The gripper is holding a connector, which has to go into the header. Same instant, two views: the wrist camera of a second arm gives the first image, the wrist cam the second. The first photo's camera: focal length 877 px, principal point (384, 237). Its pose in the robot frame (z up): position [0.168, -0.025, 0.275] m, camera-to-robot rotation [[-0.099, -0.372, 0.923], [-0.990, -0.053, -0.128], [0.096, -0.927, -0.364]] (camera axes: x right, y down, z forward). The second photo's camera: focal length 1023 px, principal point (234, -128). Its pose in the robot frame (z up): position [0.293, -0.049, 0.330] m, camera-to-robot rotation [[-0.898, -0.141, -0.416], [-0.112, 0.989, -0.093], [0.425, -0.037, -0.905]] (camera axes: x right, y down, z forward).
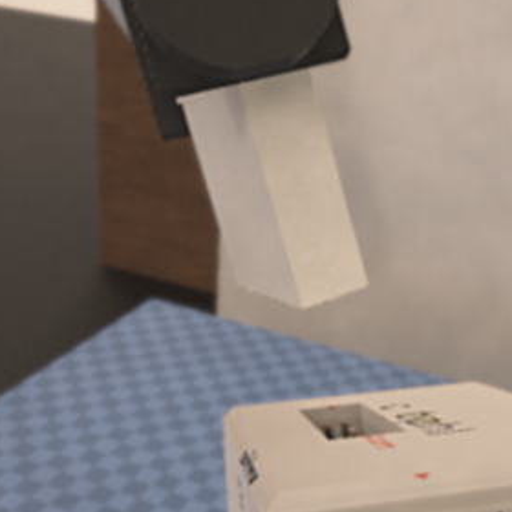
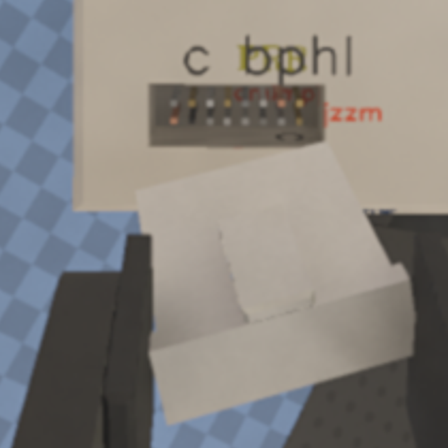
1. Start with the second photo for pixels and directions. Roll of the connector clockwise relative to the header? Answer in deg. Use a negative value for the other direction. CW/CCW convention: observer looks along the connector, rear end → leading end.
-12

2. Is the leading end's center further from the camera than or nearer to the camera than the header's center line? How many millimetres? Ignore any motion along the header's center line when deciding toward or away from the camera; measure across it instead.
4.0 mm further

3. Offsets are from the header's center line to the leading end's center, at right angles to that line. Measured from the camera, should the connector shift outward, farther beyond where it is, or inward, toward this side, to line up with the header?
Inward

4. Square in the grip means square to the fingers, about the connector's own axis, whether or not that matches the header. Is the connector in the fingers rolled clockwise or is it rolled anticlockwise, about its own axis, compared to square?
Anticlockwise

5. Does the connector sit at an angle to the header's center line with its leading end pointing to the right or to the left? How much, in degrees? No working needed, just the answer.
10° left

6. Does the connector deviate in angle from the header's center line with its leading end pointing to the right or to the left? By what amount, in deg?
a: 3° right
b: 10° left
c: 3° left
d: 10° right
b

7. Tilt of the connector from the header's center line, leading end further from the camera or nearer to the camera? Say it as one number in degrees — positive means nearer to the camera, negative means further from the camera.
14

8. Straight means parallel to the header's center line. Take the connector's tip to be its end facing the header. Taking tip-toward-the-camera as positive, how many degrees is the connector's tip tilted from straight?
14 degrees
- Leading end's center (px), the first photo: (297, 287)
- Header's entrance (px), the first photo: (346, 419)
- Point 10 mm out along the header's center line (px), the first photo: (339, 318)
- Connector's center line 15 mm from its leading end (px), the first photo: (255, 139)
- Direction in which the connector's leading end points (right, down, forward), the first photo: [0.25, 0.95, 0.19]
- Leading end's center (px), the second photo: (237, 192)
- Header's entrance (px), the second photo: (236, 115)
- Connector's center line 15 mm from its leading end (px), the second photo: (269, 292)
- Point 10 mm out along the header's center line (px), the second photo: (236, 142)
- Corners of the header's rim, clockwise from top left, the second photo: (147, 83), (325, 84), (325, 148), (147, 147)
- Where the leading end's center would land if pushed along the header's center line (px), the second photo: (237, 151)
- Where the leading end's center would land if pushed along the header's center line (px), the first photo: (307, 424)

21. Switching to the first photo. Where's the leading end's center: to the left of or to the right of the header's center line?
Left

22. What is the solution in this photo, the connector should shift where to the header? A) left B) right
B
